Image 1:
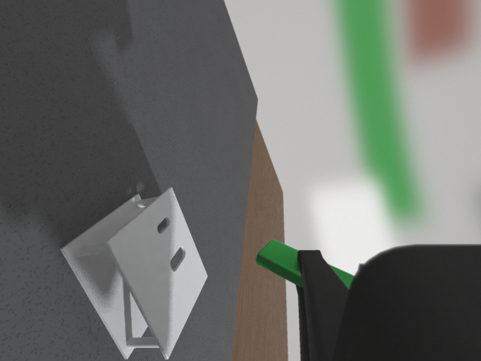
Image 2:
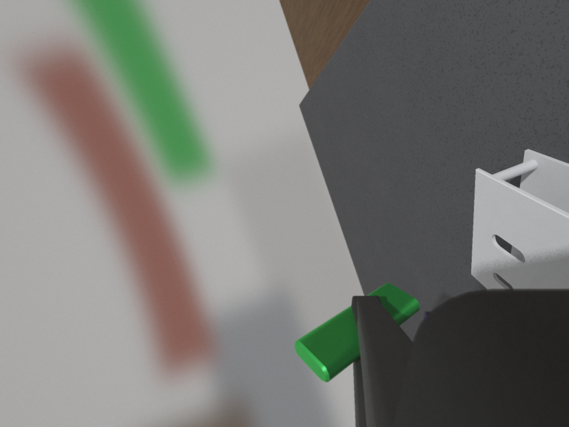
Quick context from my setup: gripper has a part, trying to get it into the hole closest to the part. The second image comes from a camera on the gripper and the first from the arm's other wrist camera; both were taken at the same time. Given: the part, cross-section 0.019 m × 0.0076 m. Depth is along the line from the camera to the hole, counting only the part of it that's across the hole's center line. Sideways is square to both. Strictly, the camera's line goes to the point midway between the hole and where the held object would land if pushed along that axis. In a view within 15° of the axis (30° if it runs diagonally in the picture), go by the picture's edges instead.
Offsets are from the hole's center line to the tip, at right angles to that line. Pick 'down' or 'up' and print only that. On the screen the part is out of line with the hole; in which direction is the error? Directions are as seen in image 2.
down

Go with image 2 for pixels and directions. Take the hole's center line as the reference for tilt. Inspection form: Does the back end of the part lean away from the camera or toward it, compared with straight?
The back end leans 30° toward the camera.

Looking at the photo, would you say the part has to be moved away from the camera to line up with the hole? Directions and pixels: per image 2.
Yes

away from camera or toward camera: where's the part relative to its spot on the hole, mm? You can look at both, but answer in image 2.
toward camera, 1 mm

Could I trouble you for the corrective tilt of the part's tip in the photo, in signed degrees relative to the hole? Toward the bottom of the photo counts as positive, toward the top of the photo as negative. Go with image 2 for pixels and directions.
+9°

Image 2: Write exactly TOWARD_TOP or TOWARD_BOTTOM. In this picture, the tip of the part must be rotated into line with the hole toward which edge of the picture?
TOWARD_BOTTOM
